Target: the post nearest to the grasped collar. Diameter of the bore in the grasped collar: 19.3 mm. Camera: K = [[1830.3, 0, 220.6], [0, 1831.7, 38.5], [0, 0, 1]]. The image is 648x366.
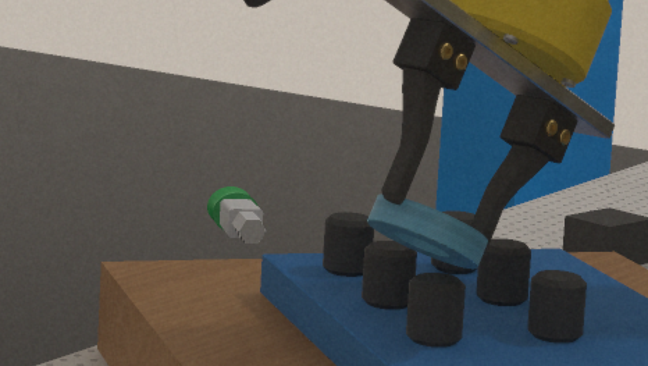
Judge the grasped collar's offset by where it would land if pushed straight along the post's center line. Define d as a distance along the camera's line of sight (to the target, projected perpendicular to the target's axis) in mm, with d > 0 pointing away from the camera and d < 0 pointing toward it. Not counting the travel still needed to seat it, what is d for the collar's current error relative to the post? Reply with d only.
-6.0

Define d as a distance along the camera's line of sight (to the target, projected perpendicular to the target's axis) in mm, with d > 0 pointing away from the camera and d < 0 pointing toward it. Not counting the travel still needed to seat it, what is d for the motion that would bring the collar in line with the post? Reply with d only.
6.0

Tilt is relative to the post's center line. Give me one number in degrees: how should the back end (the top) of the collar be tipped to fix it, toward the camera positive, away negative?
+22°

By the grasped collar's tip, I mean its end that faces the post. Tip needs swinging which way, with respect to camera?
Away from the camera.

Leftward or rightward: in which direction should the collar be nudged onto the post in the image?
Rightward
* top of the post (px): (437, 278)
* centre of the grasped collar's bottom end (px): (421, 244)
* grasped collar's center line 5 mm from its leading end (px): (427, 231)
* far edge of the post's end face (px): (438, 272)
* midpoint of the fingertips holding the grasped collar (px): (432, 226)
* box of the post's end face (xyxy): [415, 272, 460, 284]
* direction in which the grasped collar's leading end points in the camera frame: [-0.40, 0.89, -0.20]
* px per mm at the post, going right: 3.0
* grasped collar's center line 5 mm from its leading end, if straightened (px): (422, 230)
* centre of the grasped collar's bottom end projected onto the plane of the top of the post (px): (419, 281)
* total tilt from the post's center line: 28 deg
